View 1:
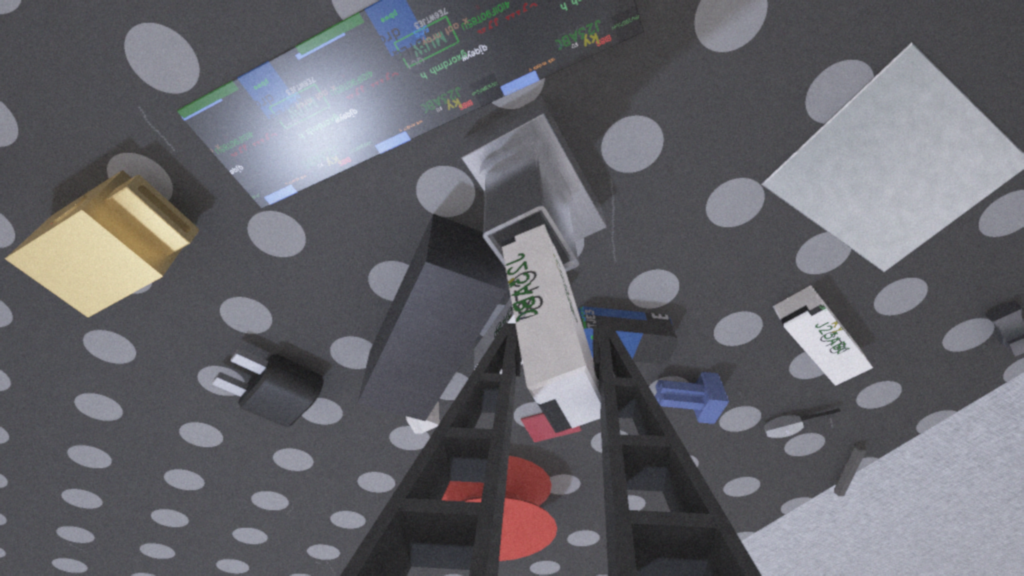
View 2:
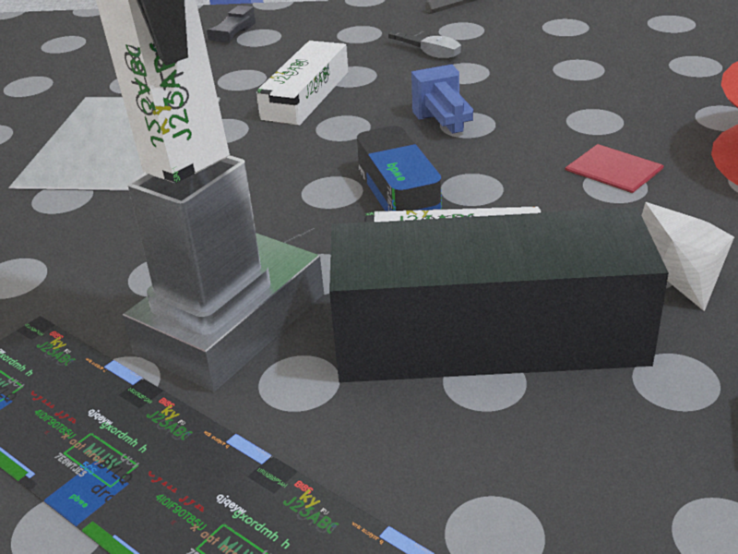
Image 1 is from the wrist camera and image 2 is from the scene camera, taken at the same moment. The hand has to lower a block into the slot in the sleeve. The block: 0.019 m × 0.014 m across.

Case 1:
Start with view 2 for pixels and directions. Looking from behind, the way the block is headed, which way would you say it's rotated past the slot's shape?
Clockwise.
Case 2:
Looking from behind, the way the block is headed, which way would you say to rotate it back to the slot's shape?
Counterclockwise.
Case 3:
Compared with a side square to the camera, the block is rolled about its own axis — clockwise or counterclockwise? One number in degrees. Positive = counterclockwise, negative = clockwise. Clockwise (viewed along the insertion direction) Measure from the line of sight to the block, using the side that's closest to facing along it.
33
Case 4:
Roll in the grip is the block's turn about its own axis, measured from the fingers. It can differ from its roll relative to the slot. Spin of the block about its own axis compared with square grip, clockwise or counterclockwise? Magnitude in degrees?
20° counterclockwise
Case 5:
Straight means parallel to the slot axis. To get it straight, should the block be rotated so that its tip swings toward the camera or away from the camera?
Away from the camera
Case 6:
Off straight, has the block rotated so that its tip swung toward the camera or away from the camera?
Toward the camera
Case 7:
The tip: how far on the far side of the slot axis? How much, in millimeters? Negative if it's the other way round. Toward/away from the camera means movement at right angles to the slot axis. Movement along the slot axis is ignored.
0
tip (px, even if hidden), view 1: [533, 255]
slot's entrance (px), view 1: [532, 250]
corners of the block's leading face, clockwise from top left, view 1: [504, 241], [542, 225], [561, 267], [525, 282]
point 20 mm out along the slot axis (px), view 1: [535, 291]
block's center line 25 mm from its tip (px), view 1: [546, 307]
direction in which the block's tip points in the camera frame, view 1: [-0.11, -0.62, 0.77]
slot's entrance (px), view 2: [186, 172]
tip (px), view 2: [187, 165]
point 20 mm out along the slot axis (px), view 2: [173, 105]
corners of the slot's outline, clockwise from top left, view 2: [136, 182], [191, 149], [235, 162], [181, 198]
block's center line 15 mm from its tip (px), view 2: [174, 113]
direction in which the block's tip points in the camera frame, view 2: [0.12, 0.84, 0.52]
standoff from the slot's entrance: 2 mm
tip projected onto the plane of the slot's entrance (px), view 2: [188, 171]
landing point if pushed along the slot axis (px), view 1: [533, 251]
